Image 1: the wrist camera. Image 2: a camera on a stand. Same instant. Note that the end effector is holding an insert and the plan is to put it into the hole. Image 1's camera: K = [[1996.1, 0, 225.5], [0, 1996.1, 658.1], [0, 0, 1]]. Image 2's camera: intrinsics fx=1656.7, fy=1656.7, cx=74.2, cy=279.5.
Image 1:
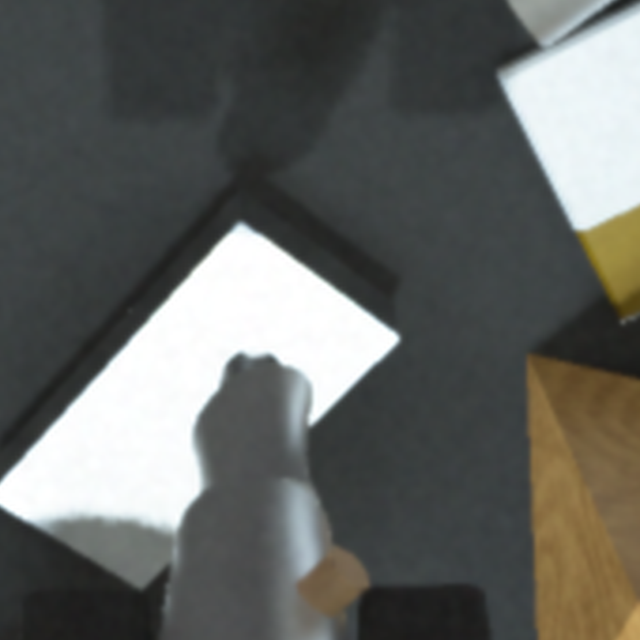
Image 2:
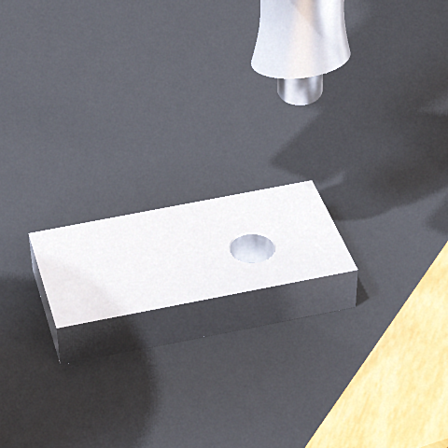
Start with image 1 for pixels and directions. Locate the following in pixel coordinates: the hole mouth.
(253, 374)
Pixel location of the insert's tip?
(251, 383)
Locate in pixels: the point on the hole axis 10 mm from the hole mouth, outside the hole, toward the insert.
(254, 430)
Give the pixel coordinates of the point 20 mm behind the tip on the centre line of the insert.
(253, 516)
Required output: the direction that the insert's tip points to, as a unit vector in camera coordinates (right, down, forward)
[0.00, -0.66, 0.75]
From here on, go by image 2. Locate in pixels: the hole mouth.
(252, 247)
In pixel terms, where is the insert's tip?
(299, 92)
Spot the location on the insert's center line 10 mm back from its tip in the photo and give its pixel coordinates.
(301, 32)
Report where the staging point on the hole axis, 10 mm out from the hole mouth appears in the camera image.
(252, 193)
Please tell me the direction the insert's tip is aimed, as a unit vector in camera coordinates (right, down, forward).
[0.07, 0.74, 0.67]
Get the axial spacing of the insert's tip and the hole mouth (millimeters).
20
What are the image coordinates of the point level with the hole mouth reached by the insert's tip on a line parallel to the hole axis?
(296, 201)
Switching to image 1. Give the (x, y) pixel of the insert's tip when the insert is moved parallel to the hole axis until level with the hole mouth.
(249, 272)
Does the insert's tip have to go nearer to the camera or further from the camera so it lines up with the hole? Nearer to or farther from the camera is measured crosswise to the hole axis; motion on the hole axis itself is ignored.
Further
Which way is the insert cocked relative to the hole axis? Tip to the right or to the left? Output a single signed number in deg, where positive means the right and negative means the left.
0
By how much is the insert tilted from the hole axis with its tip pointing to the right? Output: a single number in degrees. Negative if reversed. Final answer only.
0
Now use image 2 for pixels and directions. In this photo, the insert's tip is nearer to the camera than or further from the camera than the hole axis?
Further
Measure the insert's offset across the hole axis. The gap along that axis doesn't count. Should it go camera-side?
Yes.
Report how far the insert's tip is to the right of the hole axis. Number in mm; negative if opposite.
6
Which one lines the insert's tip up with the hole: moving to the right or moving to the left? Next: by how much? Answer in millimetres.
6 mm left
